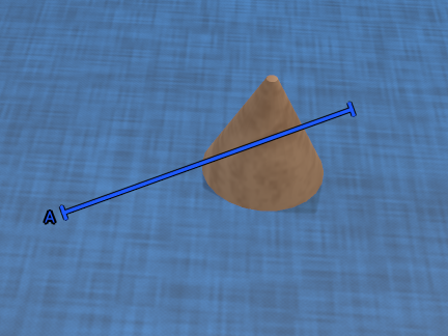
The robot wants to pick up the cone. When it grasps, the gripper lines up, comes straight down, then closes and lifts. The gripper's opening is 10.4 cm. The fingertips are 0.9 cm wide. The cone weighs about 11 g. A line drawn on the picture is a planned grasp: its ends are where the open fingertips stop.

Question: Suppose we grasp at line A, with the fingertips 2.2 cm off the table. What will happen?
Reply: A finger catches its edge, and pushes it aside.
